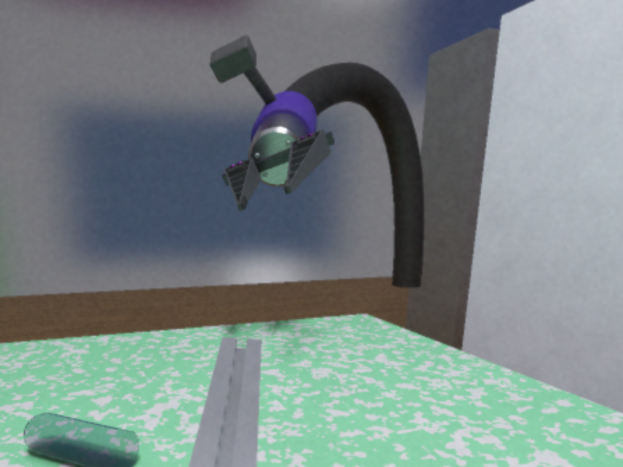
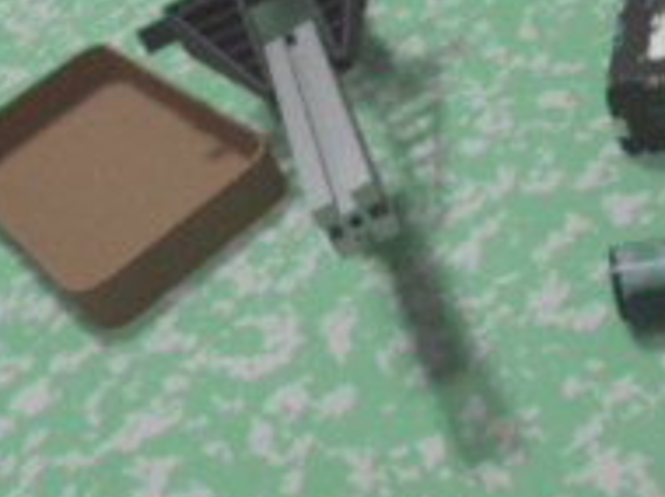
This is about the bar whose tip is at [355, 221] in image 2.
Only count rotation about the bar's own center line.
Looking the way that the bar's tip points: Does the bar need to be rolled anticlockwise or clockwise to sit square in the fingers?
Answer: Anticlockwise
